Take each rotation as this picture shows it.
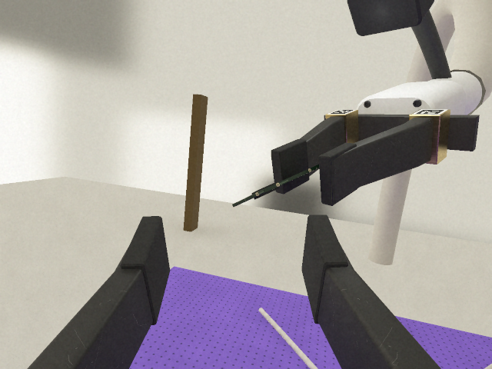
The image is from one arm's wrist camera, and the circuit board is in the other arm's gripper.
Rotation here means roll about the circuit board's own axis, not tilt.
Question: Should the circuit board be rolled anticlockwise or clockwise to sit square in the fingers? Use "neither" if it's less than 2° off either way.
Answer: clockwise
